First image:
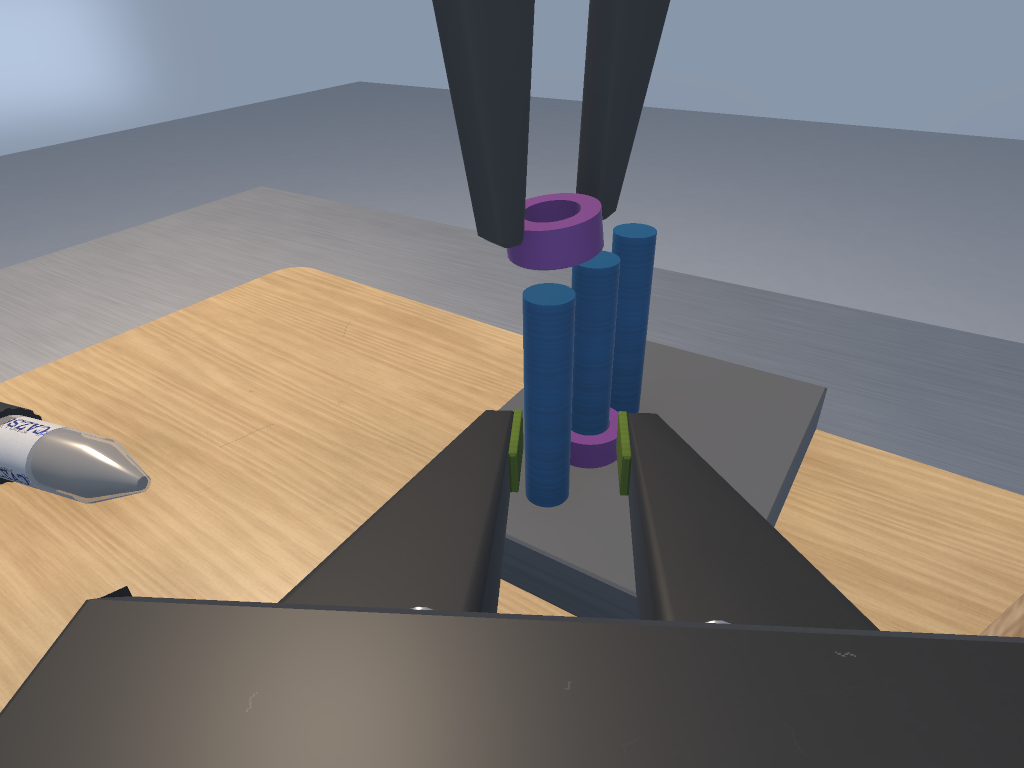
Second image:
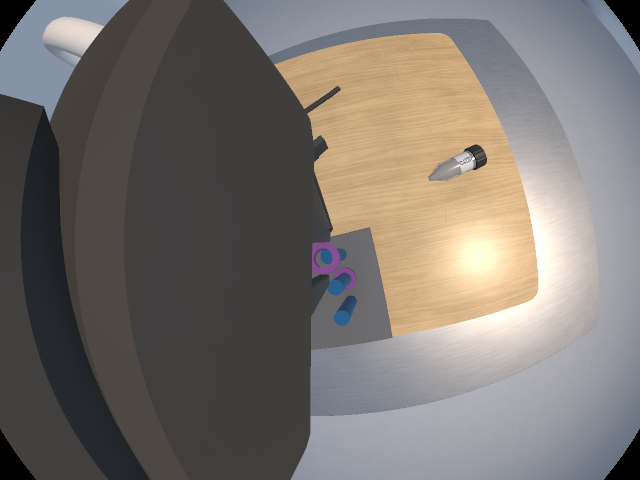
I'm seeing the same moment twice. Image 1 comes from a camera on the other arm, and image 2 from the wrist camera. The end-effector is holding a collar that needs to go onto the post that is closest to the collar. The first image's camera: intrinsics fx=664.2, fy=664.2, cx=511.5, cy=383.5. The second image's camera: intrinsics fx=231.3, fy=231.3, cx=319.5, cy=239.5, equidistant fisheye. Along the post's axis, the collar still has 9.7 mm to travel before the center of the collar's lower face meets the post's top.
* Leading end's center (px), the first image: (555, 249)
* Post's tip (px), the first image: (549, 293)
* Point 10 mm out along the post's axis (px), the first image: (549, 250)
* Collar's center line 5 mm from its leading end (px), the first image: (552, 227)
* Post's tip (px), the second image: (328, 256)
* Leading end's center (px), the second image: (325, 258)
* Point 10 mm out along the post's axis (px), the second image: (325, 256)
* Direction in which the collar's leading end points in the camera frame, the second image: [0.18, 0.15, 0.97]
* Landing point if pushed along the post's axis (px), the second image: (328, 258)
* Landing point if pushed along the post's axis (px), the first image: (554, 291)
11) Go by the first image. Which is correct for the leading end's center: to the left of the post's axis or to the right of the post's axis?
Right
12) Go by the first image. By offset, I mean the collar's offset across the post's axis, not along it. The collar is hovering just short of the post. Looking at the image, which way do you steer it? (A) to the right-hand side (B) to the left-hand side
B
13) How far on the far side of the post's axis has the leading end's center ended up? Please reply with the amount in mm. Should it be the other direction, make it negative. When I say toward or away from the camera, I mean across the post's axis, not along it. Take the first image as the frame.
1.2
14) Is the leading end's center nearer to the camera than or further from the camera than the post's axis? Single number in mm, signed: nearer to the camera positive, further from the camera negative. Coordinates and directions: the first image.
-1.2
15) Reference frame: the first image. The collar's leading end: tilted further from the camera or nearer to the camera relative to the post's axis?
Further
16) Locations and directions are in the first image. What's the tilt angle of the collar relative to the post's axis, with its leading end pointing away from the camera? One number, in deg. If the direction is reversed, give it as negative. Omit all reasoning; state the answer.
2
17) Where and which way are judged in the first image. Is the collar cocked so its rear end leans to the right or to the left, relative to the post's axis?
Left
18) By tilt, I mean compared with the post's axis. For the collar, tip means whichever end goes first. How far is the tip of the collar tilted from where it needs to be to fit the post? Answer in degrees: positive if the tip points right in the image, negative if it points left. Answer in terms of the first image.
+7°
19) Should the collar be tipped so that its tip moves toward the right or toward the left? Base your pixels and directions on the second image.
Its tip should move toward the right.
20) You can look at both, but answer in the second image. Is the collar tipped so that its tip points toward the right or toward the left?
Its tip points toward the left.
